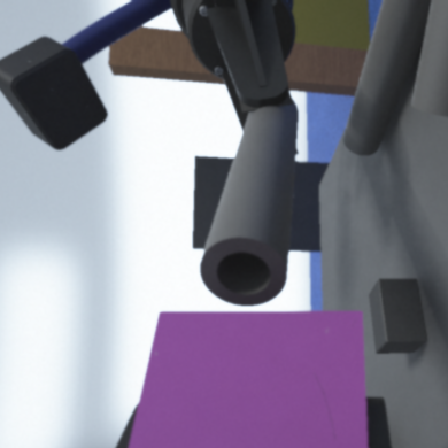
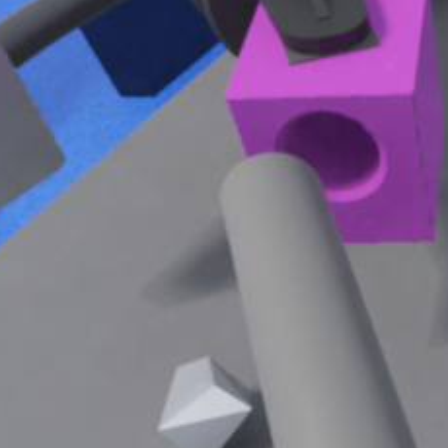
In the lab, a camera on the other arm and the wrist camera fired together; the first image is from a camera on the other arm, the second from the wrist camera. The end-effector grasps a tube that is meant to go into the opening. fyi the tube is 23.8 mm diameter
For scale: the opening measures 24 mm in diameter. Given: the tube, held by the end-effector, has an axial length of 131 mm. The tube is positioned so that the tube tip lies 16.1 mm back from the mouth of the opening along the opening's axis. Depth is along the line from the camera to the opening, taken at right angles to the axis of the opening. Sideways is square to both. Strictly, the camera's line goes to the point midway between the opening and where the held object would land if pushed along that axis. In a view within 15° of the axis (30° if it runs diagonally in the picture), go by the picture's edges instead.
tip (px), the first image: (243, 274)
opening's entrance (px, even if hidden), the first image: (250, 345)
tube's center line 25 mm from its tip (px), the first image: (253, 225)
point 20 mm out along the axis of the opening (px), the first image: (256, 283)
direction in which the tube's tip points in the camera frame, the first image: [0.04, 0.61, -0.79]
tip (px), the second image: (272, 196)
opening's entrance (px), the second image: (331, 158)
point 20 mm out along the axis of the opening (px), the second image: (319, 211)
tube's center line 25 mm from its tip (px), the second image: (292, 262)
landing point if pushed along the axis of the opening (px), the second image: (284, 154)
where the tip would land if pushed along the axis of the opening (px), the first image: (237, 327)
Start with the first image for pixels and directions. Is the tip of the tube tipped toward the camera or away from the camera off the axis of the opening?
toward
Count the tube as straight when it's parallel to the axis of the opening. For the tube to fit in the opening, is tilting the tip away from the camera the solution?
Yes
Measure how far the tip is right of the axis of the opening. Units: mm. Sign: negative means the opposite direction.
-4
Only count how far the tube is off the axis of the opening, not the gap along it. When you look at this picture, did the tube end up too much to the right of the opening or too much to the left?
left
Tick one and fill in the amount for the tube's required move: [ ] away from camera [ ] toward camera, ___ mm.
Away from camera, 11 mm
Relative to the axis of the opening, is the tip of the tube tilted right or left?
left
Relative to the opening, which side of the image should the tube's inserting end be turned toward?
Right
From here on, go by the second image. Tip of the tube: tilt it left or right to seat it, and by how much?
Right by 18°
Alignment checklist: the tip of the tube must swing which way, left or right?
right
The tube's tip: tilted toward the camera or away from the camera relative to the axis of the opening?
away
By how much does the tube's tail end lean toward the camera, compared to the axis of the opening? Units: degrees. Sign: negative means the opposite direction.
11
